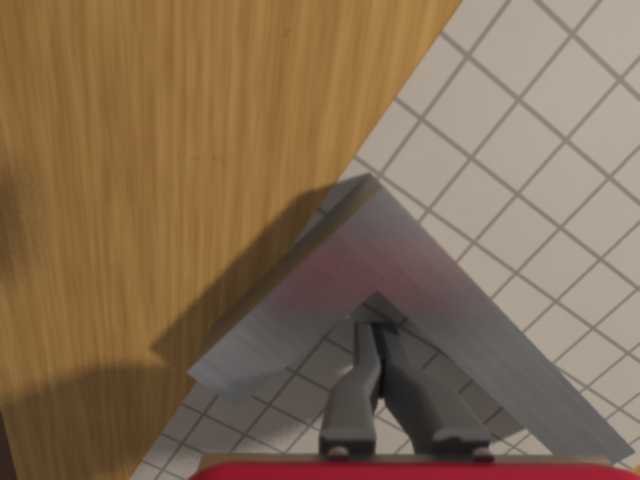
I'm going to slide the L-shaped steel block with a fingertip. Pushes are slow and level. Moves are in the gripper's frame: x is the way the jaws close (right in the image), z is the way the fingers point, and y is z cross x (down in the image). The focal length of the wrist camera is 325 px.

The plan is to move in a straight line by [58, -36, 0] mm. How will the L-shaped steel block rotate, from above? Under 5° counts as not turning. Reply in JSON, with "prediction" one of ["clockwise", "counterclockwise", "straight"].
{"prediction": "straight"}
